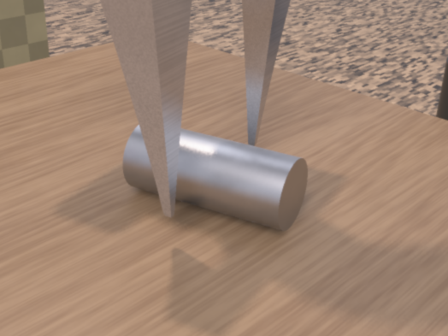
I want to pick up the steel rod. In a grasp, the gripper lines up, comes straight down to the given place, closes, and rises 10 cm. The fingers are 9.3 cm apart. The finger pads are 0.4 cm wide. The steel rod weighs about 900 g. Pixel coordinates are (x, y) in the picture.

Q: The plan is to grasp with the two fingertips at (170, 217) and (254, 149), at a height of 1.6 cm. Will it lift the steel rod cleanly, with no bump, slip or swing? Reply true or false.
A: true
